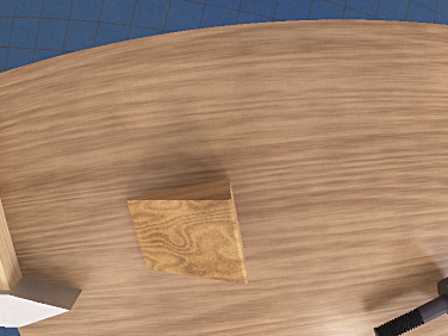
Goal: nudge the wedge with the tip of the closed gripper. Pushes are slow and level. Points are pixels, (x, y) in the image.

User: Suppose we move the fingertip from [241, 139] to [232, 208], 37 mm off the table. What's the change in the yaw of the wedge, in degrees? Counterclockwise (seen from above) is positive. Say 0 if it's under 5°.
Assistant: -14
